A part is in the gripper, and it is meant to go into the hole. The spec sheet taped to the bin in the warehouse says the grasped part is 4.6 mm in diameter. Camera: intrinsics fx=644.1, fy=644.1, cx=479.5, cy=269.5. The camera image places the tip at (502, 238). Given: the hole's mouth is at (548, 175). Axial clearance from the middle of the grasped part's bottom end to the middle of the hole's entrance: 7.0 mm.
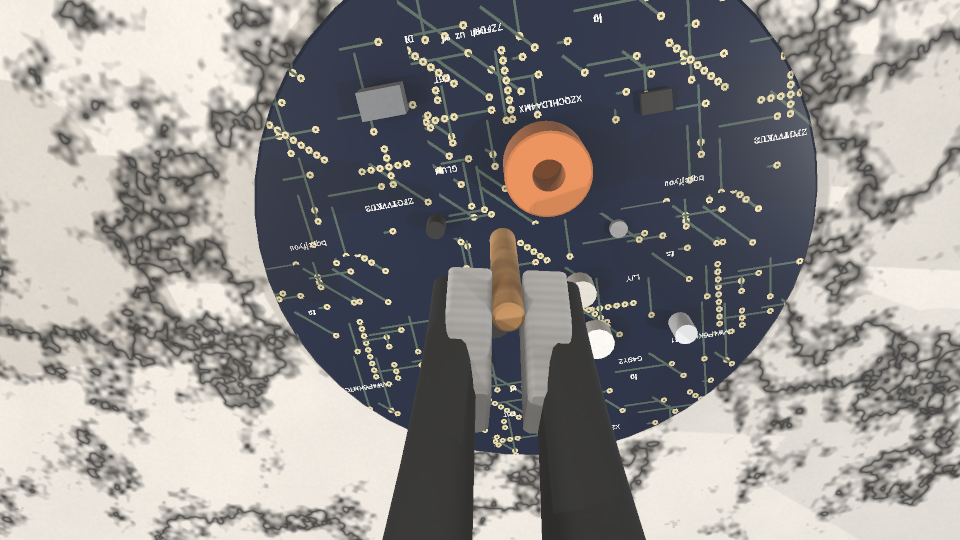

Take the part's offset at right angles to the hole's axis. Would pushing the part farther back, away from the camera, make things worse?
Yes

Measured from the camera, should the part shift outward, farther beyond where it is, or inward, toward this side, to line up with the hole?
Inward

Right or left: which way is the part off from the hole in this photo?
It's off to the left.

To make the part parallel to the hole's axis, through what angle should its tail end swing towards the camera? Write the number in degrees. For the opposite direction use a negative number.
0

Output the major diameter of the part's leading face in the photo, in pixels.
21 px

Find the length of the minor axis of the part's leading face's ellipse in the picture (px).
19 px

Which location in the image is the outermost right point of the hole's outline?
(565, 172)

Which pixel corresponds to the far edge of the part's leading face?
(504, 248)

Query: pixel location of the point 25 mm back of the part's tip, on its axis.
(507, 302)

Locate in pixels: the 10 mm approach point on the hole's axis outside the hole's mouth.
(554, 192)

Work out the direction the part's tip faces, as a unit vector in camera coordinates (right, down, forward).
[0.00, -0.41, 0.91]

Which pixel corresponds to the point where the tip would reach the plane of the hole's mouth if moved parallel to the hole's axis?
(501, 225)
